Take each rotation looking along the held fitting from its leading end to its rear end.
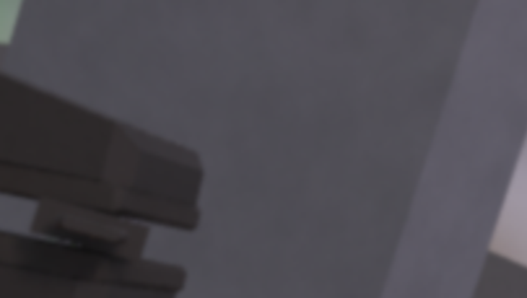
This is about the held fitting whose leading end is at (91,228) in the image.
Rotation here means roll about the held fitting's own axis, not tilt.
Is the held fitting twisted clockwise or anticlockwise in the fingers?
Clockwise

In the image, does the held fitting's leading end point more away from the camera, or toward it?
Toward
